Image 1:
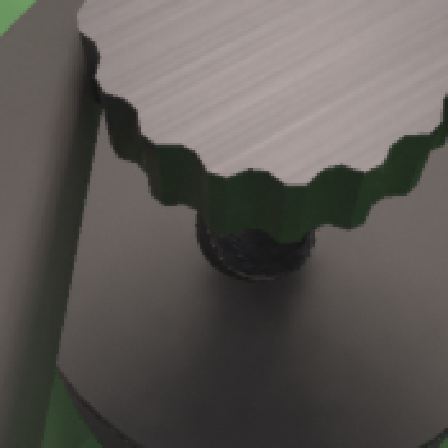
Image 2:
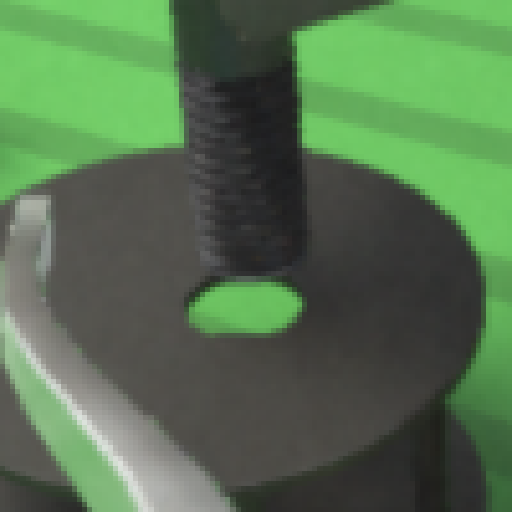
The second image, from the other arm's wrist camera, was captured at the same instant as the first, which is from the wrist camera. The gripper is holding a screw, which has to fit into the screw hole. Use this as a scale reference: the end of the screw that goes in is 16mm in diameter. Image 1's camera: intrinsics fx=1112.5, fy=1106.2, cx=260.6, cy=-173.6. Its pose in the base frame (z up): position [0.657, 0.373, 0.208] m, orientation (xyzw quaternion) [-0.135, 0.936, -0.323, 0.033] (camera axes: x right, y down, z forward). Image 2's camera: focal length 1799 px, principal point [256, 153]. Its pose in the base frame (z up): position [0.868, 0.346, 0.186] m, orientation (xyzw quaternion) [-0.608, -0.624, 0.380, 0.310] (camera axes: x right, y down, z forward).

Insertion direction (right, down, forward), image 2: [0.08, 0.85, 0.52]
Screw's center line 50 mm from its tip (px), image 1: [275, 74]
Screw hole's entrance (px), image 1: [249, 224]
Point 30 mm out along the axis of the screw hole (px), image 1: [253, 147]
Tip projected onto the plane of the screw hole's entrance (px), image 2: [257, 291]
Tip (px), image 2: [254, 253]
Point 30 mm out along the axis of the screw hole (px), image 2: [225, 113]
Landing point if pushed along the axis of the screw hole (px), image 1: [261, 240]
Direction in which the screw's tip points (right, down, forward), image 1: [-0.03, 0.61, 0.79]
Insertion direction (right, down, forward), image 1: [-0.03, 0.61, 0.79]
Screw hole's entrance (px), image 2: [243, 301]

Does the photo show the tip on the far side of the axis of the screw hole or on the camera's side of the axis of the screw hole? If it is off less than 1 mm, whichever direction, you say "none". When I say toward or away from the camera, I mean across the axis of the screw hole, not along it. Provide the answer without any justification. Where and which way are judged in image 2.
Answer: Far side

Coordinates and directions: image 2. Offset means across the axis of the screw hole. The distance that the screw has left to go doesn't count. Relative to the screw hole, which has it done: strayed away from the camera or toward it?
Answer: away
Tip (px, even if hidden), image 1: [262, 226]
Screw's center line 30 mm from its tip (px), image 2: [236, 60]

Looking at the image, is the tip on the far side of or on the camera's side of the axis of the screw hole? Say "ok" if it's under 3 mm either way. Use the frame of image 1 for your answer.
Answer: ok

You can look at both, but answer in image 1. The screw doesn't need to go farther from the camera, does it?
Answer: Yes, it does.
